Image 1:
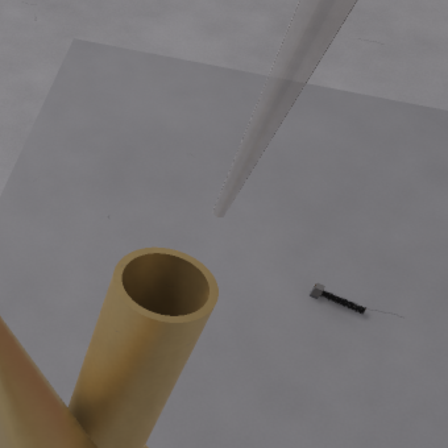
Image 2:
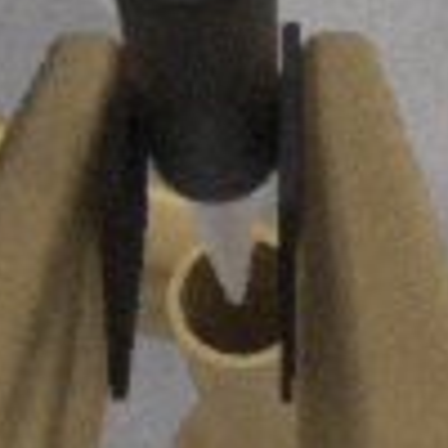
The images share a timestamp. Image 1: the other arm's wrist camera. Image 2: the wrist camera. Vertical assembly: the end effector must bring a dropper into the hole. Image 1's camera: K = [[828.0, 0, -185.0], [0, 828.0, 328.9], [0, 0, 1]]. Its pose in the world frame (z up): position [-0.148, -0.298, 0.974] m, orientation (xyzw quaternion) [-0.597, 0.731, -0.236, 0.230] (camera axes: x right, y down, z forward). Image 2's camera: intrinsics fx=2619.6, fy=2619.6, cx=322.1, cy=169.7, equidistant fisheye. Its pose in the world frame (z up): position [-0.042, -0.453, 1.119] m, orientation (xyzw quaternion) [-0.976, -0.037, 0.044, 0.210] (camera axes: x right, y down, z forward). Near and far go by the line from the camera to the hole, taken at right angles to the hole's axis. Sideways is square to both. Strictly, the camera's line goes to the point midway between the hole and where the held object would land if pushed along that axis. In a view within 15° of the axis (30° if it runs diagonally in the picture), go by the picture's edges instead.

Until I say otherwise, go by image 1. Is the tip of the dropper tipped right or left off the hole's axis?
left
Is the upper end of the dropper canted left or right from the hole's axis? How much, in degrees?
right, 2.6°
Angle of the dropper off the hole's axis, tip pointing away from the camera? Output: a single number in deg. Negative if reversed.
-8.5
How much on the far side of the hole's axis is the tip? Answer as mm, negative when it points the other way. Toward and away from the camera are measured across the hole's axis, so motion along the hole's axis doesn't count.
4
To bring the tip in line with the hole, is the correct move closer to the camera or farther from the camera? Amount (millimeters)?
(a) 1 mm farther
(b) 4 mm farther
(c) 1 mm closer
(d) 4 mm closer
d
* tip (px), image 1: [218, 214]
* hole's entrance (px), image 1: [165, 283]
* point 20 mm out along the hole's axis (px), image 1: [207, 182]
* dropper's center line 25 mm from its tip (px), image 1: [304, 45]
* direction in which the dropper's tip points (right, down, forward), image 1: [-0.06, 0.70, 0.71]
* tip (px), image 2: [236, 296]
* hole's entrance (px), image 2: [242, 296]
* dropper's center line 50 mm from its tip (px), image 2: [215, 140]
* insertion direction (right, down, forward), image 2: [0.07, 0.41, 0.91]
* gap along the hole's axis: 12 mm
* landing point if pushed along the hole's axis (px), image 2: [248, 341]
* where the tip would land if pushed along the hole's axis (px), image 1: [191, 272]
